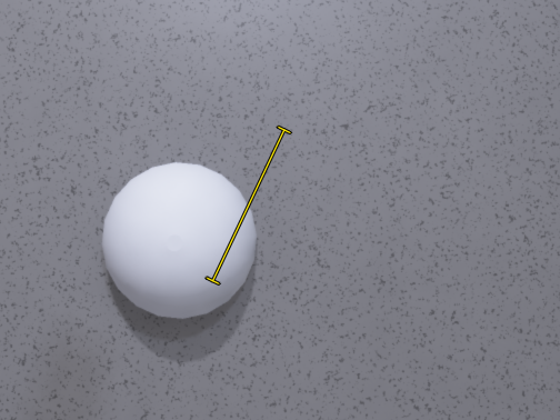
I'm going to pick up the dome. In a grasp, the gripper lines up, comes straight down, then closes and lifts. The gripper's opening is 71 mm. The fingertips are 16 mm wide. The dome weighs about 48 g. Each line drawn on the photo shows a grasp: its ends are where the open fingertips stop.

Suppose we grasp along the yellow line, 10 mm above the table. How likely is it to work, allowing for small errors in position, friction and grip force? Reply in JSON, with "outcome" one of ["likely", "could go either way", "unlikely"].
{"outcome": "unlikely"}
